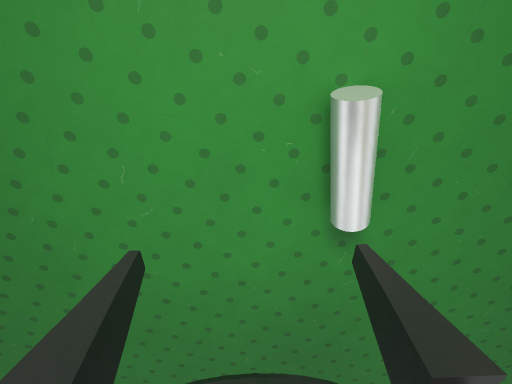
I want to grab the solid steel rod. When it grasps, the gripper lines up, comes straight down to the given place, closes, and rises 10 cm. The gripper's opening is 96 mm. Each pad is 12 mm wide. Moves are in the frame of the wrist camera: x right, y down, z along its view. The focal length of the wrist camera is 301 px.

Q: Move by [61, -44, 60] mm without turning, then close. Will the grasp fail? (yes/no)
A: no

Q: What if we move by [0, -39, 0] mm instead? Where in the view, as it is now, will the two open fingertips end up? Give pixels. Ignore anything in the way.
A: [142, 172] and [354, 167]

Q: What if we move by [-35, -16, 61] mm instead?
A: [124, 214] and [270, 210]
